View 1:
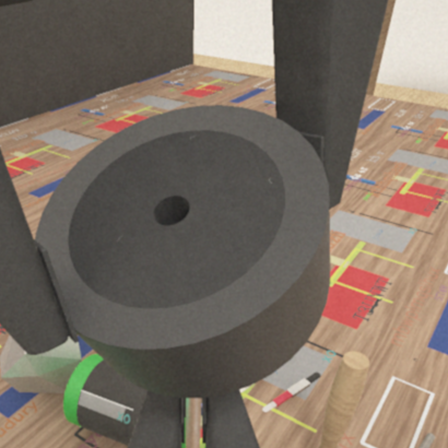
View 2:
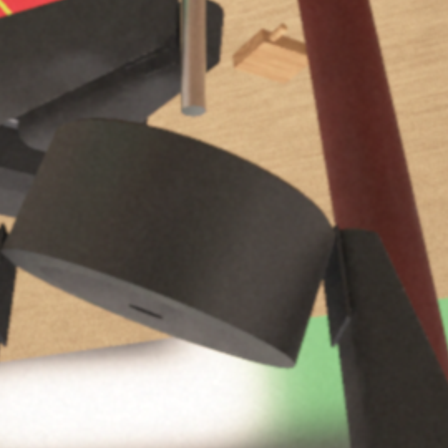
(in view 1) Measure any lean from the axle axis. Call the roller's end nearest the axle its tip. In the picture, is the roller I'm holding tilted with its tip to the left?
No
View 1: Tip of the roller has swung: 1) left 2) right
2
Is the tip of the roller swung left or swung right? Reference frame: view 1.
It's swung right.
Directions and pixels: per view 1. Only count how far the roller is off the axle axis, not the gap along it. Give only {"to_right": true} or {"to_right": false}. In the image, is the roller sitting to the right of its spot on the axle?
{"to_right": true}
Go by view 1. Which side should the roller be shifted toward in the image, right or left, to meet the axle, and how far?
Left, 1.6 mm
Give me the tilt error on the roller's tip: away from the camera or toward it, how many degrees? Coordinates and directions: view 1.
Away from the camera, 14°
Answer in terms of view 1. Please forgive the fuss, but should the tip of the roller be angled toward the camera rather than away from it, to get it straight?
Yes
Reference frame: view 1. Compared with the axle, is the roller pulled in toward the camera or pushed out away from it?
Pulled in
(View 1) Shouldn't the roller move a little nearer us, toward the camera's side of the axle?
No
